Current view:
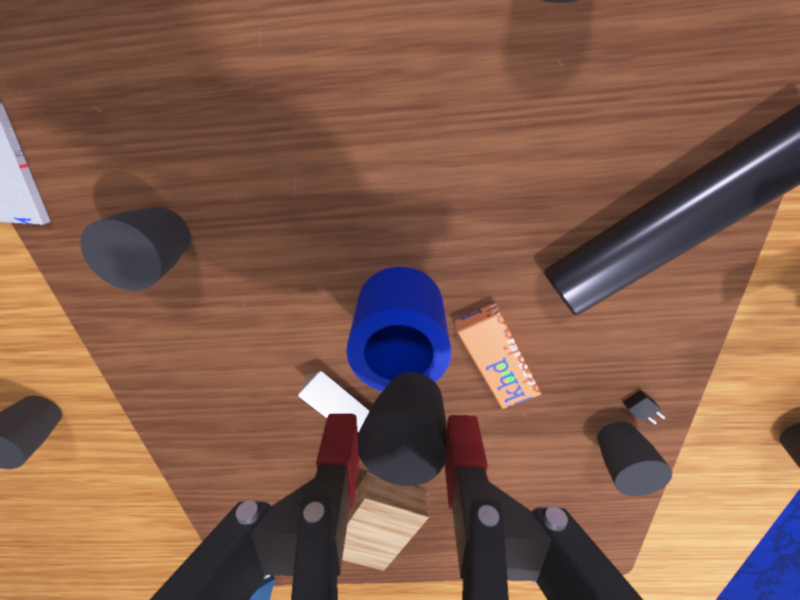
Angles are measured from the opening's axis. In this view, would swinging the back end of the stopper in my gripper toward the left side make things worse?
Yes
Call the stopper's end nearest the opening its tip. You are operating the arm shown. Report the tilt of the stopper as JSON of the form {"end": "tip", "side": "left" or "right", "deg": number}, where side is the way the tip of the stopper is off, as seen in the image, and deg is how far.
{"end": "tip", "side": "right", "deg": 10}
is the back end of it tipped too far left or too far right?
left
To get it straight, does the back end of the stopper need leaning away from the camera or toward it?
Away from the camera
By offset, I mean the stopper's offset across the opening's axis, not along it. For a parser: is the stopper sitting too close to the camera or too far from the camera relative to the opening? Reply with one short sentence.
It is too far from the camera.
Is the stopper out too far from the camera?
Yes
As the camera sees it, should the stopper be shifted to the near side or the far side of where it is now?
the near side
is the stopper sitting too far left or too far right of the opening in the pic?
too far right
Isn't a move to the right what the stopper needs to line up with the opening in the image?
No
